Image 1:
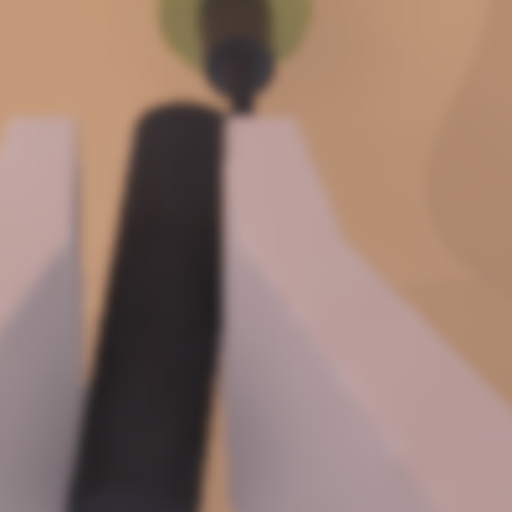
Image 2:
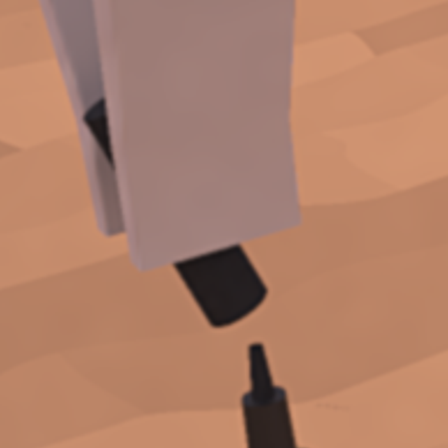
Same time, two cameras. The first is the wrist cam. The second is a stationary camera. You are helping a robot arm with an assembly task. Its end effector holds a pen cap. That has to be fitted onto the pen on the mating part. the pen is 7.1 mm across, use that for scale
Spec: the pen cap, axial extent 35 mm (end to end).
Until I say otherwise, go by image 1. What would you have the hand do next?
Swing the pen cap's back end 9 degrees to the right and 19 degrees toward the viewer, pivoting on its leading end. Move the pen cap 5 mm to the right. Then guide it straight on.

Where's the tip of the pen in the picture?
[243, 111]

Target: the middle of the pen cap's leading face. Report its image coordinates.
[189, 135]

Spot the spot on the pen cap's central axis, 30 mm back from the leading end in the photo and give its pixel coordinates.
[140, 461]

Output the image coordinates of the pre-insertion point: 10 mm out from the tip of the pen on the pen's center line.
[249, 173]

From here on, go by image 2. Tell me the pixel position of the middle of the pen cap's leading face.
[239, 308]

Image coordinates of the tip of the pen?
[255, 345]

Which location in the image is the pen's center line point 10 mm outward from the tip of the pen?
[244, 278]

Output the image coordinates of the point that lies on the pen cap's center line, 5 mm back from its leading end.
[221, 279]

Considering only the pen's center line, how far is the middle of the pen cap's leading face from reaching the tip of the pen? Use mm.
4 mm

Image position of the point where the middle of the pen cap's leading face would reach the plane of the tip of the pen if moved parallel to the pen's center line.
[244, 335]

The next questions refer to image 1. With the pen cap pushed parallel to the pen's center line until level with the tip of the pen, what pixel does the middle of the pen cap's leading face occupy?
[188, 111]

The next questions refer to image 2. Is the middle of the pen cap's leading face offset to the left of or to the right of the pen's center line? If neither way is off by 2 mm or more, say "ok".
ok

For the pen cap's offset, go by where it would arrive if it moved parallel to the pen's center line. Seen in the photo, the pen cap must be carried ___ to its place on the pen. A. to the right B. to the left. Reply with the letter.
A
